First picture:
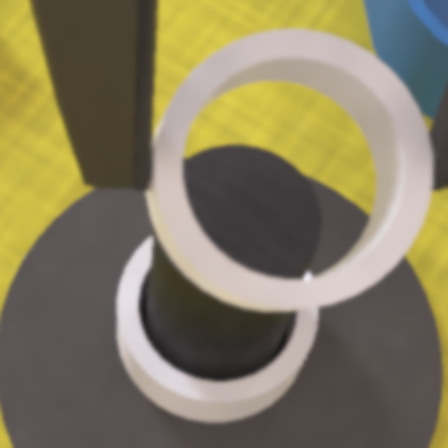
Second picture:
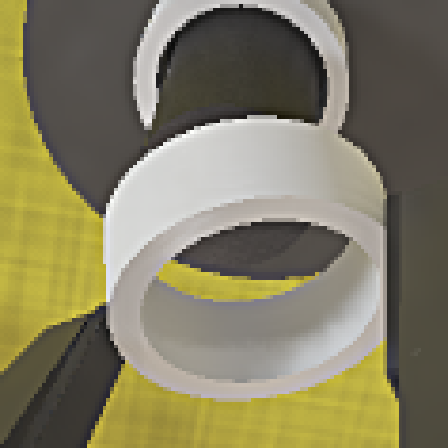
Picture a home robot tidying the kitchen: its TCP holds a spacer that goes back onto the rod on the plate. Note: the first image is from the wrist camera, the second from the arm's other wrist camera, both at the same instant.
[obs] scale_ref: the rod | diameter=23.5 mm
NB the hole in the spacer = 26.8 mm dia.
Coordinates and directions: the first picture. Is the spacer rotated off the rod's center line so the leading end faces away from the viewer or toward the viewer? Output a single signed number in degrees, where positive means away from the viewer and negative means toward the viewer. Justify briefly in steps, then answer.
Leading end at (274, 182)
10 mm back along its center line: (289, 172)
If it were straight, that would be at (284, 146)
The difference has a component of 21.6 px toward the viewer
At about 7.26 px/mm, that's 21.6 / 7.26 = 3.0 mm
Its tail end leans asin(3.0 / 10) = 17° that way, so its leading end points away from the viewer
=> 17

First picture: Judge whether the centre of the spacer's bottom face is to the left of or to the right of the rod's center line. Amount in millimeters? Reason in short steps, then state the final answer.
Leading end at (274, 182), rod at (237, 218)
Gap along the axis ≈ 11.8 mm
Pushed straight on, it lands at (264, 220)
Its miss has a component of 25.8 px to the right
Scale that way ≈ 7.19 px/mm
Offset = 25.8 / 7.19 = 3.6 mm
=> 3.6 mm right

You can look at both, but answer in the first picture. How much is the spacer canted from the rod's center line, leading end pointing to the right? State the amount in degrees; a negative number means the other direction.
-7

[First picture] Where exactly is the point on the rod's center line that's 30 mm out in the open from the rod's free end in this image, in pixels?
(262, 111)

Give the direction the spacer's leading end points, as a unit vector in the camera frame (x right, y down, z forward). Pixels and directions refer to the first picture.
[-0.05, 0.02, 1.00]

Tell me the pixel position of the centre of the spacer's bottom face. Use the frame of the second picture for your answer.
(249, 225)

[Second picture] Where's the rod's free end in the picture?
(227, 189)

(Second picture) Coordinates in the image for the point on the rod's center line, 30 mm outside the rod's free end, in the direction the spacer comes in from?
(207, 318)

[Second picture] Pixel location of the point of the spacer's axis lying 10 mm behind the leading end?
(260, 286)

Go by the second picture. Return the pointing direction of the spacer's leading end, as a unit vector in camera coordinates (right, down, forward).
[-0.25, -0.68, 0.69]

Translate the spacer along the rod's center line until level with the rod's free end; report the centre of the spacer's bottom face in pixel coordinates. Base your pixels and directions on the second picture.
(254, 181)

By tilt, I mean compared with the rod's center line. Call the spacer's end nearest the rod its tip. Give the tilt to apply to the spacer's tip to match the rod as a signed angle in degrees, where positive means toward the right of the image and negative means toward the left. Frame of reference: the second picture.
+12°

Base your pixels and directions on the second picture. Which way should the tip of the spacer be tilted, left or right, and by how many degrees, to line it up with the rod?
Right, 12 degrees
